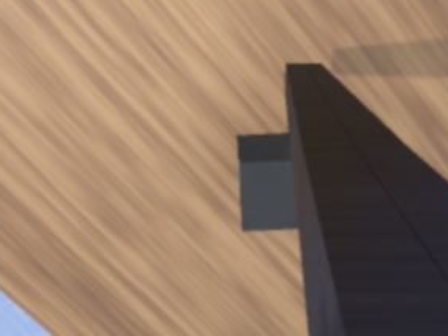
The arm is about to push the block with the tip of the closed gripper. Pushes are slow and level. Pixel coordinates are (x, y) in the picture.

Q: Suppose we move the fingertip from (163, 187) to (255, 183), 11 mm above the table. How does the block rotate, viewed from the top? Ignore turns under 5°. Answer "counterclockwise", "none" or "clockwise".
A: none
